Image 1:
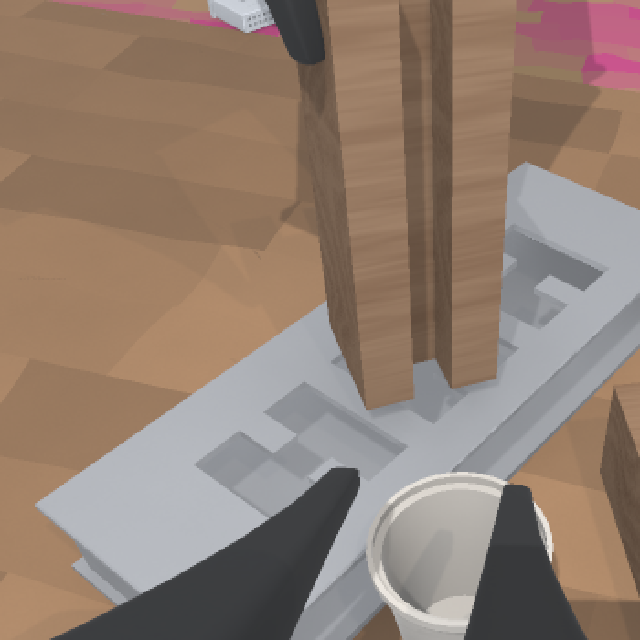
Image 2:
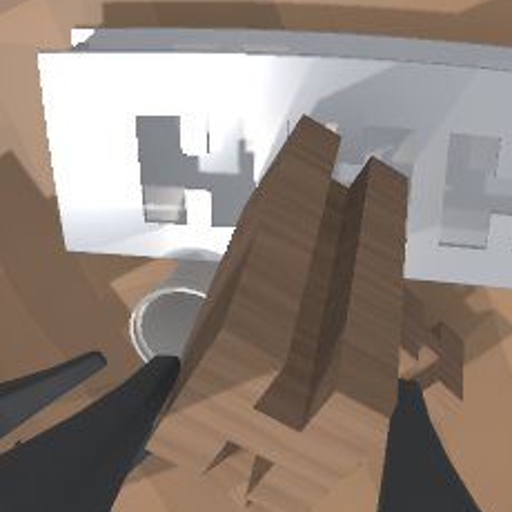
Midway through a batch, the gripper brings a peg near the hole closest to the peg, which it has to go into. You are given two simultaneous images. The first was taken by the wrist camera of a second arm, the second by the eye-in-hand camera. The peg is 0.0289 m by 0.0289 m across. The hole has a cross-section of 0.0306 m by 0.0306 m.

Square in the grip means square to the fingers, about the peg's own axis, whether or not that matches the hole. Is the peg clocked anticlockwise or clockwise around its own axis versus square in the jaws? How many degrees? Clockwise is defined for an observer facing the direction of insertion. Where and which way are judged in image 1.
30° clockwise

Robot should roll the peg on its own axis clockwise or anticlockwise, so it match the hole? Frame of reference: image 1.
anticlockwise

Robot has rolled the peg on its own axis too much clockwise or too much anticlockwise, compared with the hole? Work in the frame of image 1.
clockwise

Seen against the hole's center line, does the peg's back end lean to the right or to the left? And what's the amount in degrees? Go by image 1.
1° right

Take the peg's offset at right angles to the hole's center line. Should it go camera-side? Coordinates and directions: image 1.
No.

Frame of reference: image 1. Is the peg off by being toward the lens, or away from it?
Toward the lens, 4.1 mm.

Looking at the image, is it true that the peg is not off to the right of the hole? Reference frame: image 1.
Yes

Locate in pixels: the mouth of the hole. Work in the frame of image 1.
[425, 355]

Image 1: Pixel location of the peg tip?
[411, 351]

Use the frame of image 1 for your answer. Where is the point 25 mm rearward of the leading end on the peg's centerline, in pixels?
[407, 256]

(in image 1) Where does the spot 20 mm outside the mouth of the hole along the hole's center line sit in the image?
[421, 285]

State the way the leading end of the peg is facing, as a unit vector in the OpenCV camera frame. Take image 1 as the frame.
[-0.05, 0.68, 0.73]

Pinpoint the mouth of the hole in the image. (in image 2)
[348, 182]

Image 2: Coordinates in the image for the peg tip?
[324, 192]

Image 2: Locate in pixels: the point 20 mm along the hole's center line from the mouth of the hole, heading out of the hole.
[337, 220]

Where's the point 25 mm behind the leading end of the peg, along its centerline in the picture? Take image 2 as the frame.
[311, 243]

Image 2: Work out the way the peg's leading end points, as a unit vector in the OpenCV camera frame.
[0.08, -0.59, 0.81]

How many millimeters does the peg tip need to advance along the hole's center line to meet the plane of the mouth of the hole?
5.1 mm

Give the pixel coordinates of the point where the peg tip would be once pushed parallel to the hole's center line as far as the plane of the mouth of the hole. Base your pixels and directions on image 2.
[327, 183]

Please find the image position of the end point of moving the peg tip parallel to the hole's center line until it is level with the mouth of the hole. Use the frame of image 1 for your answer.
[412, 368]
